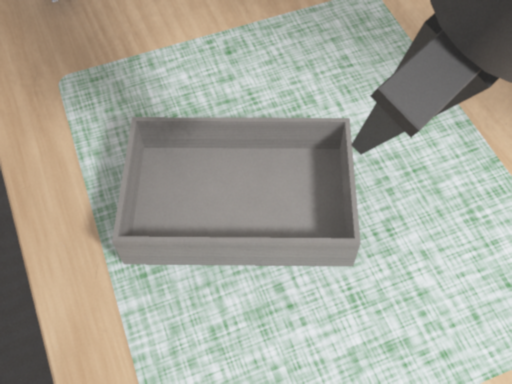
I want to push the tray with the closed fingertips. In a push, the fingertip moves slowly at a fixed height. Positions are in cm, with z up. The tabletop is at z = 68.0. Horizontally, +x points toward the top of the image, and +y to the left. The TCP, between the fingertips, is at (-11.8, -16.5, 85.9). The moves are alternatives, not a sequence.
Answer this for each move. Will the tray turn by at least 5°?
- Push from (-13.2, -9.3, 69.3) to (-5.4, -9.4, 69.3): No.
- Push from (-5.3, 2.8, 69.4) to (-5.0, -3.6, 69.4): No.
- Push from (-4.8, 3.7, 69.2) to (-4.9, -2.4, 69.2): No.
